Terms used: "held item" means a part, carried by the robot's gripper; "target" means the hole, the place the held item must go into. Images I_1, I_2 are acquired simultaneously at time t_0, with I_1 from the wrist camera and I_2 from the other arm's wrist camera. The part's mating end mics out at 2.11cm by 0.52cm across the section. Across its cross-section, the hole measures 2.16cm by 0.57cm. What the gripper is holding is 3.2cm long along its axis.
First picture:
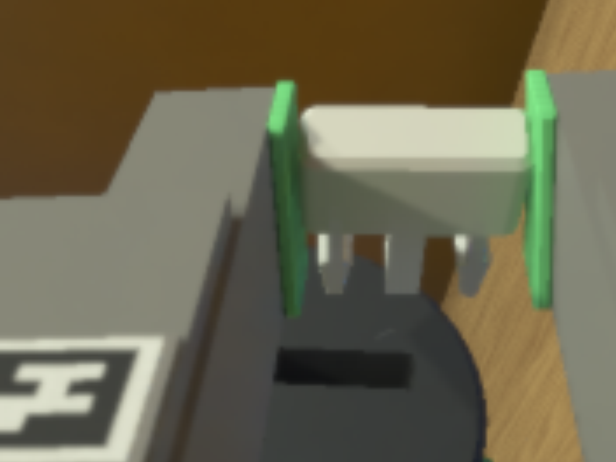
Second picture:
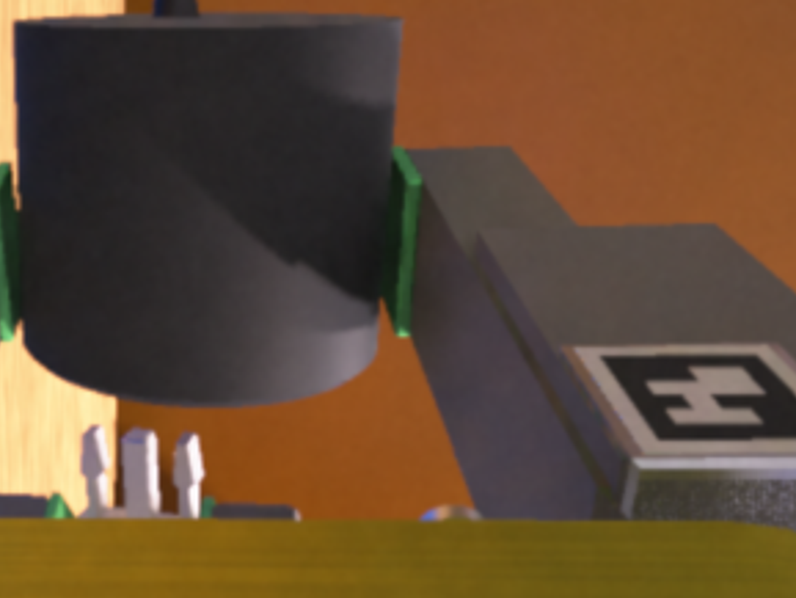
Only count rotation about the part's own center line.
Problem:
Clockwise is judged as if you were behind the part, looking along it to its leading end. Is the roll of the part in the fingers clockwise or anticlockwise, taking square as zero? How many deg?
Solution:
0.4° clockwise
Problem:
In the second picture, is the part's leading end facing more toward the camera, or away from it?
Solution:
Toward
